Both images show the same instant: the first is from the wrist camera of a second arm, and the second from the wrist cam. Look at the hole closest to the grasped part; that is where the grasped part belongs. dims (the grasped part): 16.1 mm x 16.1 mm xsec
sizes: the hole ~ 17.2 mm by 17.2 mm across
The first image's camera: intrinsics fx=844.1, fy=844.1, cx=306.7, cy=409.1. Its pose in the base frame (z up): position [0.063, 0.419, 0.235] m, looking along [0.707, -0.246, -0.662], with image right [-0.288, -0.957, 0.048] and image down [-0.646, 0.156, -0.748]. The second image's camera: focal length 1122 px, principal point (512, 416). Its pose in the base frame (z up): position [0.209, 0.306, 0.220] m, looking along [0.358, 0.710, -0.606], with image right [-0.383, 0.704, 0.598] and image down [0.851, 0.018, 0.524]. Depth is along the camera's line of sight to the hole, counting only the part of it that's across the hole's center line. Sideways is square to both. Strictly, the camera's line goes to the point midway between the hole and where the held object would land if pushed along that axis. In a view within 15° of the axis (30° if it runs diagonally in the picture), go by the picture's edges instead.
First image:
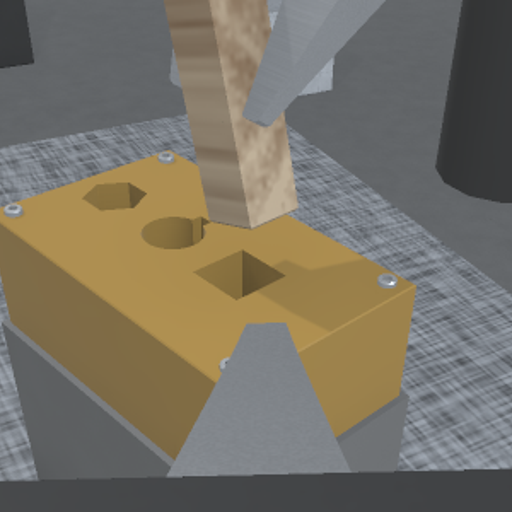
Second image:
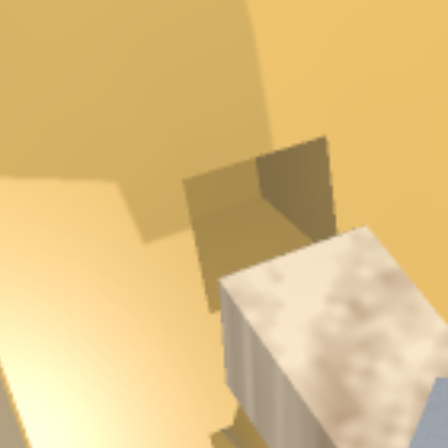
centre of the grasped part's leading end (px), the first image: (254, 216)
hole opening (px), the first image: (239, 274)
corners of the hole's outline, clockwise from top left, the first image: (192, 271), (242, 249), (286, 276), (236, 300)
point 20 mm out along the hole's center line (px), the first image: (239, 204)
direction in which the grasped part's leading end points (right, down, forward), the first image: [0.14, 0.85, 0.50]
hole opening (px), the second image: (267, 226)
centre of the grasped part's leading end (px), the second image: (290, 301)
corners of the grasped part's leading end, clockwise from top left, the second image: (222, 276), (355, 228), (349, 322), (228, 371)
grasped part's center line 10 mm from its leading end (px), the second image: (340, 369)
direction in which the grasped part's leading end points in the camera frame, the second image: [-0.57, -0.71, 0.41]
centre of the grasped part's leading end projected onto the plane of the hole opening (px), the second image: (226, 239)
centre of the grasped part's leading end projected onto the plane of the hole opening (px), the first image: (253, 267)
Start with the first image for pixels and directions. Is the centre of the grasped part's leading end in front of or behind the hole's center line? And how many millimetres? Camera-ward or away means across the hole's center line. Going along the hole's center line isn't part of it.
3.3 mm behind
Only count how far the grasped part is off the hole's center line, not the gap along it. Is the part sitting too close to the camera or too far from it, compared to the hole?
Too far
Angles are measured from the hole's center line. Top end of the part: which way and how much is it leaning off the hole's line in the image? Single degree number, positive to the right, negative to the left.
-10°
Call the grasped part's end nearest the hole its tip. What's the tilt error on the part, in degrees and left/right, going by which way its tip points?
10° right
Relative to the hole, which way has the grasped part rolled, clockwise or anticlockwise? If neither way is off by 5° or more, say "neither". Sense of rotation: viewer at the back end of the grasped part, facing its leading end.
neither
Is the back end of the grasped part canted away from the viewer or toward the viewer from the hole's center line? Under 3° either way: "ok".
away
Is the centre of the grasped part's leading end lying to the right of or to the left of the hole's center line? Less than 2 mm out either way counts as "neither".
right
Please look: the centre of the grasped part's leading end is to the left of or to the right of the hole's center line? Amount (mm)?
3.7 mm right
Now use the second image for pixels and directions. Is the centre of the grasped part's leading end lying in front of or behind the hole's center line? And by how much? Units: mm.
2.7 mm in front
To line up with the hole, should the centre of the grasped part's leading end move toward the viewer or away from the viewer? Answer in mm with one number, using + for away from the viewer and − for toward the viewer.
2.7
